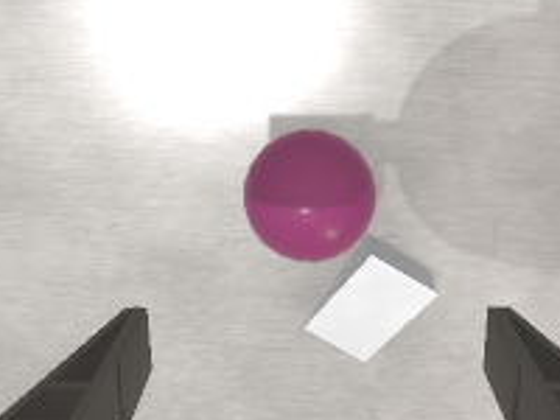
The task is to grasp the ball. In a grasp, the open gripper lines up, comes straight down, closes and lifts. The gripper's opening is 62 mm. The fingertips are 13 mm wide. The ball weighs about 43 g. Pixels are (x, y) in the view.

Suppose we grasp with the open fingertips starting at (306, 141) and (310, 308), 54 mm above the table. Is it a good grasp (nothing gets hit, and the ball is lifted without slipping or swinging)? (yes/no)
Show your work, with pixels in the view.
Way in: clear.
Between the pads: nothing. They close 2 mm short of it.
Answer: no
